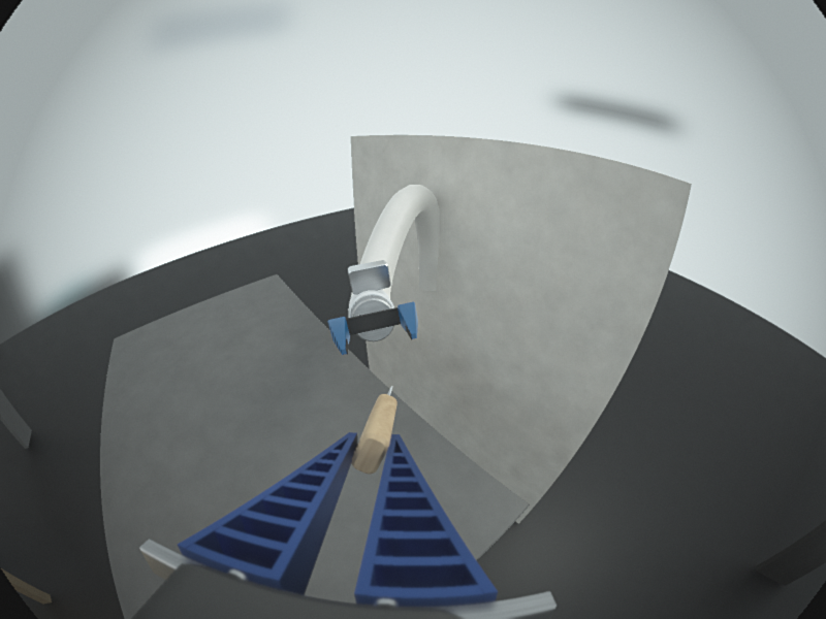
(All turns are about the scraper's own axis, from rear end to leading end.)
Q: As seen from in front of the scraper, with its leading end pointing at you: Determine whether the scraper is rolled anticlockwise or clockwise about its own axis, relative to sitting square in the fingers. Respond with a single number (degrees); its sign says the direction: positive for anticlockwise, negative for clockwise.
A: 25.1
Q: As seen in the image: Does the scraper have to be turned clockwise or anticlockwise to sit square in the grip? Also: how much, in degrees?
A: 25.1° anticlockwise
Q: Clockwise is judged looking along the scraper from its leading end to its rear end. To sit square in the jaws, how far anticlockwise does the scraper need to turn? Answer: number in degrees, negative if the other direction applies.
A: -25.1
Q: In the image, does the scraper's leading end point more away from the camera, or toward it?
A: away
